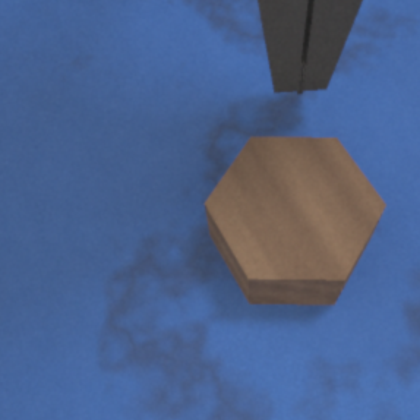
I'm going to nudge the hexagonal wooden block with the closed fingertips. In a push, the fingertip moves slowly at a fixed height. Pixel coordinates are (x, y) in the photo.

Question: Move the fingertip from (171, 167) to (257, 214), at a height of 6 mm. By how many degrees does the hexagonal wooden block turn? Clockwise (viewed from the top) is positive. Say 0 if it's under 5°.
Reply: 0
